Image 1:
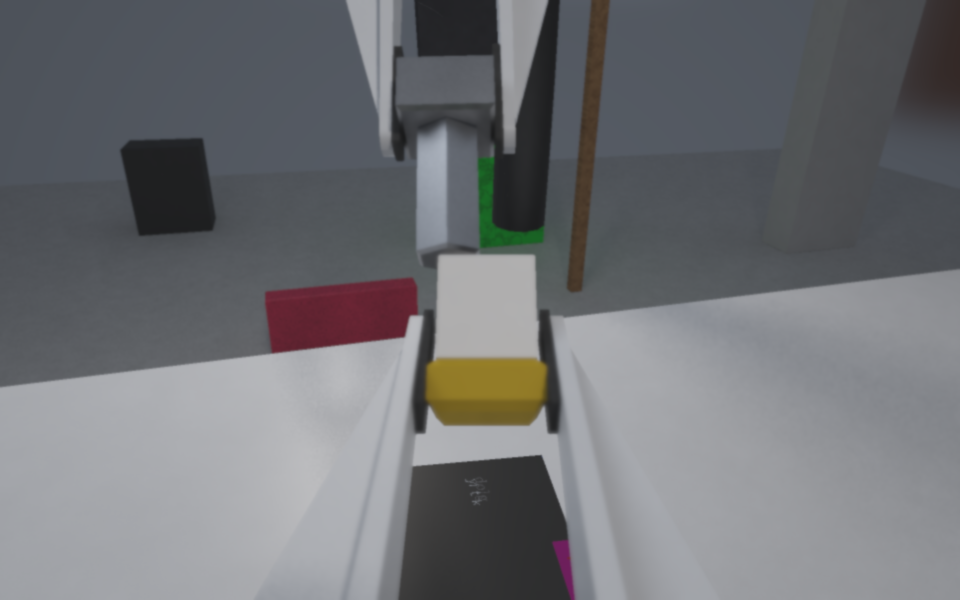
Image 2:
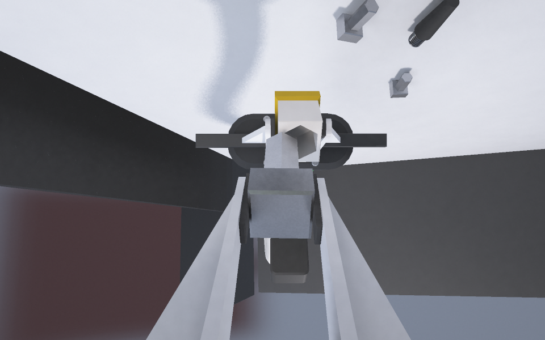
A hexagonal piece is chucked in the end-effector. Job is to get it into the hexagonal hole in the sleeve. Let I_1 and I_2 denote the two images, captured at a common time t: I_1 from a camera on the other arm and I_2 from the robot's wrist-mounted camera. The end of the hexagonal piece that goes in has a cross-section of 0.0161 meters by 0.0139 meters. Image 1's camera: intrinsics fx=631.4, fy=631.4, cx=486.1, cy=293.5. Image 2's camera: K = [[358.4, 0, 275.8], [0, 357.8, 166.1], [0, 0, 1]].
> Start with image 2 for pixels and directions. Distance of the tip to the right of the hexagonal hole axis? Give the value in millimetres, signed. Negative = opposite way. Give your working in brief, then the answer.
Tip at (281,146), hexagonal hole at (299,142)
Gap along the axis ≈ 3.2 mm
Pushed straight in, it lands at (281,142)
Its miss has a component of 18.1 px to the left
Scale that way ≈ 2.14 px/mm
Offset = 18.1 / 2.14 = 8.5 mm
=> -8.5
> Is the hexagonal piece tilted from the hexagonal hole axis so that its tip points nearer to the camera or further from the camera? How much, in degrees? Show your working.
If it were straight, the hexagonal piece would be seen about 32° from end-on
It's seen about 32° from end-on
Its rear end leans 32 - 32 = 0°
=> 0°
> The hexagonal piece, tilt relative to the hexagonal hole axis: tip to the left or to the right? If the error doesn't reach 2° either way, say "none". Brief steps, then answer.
Tip at (281,146)
30 mm back along its center line: (281,186)
If it were straight, that would be at (283,186)
The difference has a component of 1.9 px to the left
At about 2.56 px/mm, that's 1.9 / 2.56 = 0.7 mm
Its rear end leans asin(0.7 / 30) = 1° that way, so its tip points to the right
=> none
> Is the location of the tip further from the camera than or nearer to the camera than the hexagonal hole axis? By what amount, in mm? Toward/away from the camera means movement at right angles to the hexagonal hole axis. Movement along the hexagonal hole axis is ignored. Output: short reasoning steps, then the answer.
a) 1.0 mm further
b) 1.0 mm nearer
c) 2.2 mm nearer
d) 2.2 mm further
Image 2: tip at (281,146), hexagonal hole at (299,142)
Image 1: tip at (449,260), hexagonal hole at (486,273)
Let g be the gap along the axis, d the offset away from image 2's camera, and s the offset to the right in image 2
s ≈ -8.4 mm
In image 2 it looks 0.6 mm out along the axis: 0.53 g + 0.85 d + 0.04 s = 0.6
In image 1 it looks 3.0 mm out along the axis: 0.93 g + 0.35 d - 0.03 s = 3.0
Solving: g = 3.3 mm, d = -1.0 mm
=> b
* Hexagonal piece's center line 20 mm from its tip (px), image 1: (448,182)
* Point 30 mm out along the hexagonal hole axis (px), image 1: (486,156)
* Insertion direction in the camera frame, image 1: [0.00, 0.95, -0.33]
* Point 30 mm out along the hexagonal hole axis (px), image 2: (304,181)
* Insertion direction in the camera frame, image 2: [-0.01, -0.58, 0.82]
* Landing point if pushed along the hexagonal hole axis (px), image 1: (448,273)
